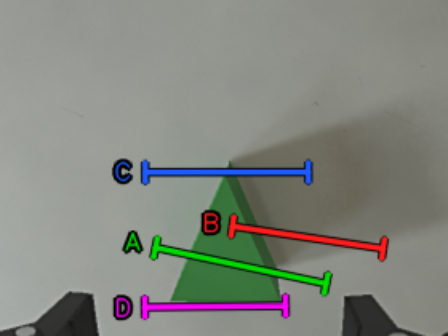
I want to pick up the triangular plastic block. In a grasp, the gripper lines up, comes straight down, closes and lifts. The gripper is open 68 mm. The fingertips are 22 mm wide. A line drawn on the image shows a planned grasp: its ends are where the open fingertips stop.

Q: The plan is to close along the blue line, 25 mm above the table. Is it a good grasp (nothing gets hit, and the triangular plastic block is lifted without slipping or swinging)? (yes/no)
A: yes
